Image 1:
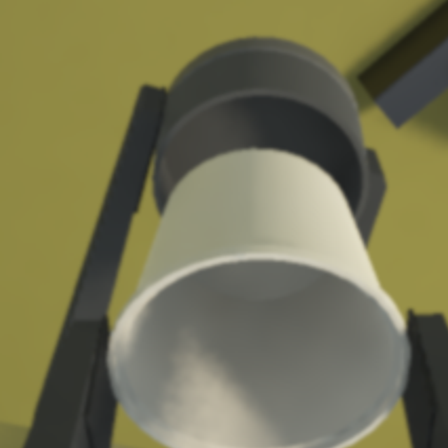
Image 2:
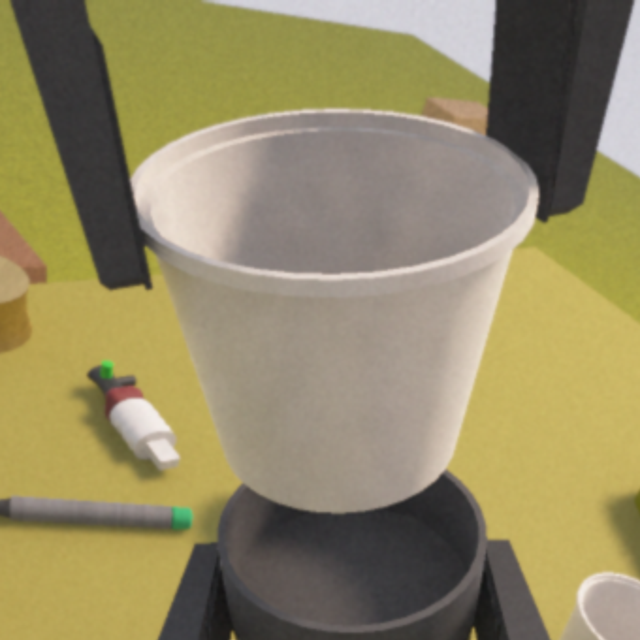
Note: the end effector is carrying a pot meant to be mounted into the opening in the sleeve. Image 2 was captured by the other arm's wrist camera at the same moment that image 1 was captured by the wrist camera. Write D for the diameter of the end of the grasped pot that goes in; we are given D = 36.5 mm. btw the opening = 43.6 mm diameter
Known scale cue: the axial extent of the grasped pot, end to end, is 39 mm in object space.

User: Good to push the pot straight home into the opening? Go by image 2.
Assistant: Yes. It's lined up and straight, so slide it straight in.
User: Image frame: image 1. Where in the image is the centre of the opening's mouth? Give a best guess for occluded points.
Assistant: [260, 188]
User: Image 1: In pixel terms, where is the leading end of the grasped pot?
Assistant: [256, 230]
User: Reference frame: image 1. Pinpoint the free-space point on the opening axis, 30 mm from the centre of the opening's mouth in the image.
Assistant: [263, 279]
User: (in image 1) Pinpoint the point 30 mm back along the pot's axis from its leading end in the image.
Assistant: [258, 335]
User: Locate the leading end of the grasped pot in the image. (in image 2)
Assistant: [339, 433]
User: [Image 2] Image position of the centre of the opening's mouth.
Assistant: [352, 526]
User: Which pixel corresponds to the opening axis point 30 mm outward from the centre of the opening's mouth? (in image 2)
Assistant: [350, 378]
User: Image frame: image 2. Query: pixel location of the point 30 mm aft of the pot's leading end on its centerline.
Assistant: [334, 248]
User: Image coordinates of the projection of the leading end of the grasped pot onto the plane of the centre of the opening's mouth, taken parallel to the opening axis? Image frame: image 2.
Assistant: [341, 517]
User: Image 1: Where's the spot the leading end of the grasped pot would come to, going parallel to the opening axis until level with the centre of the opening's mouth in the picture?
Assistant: [255, 177]
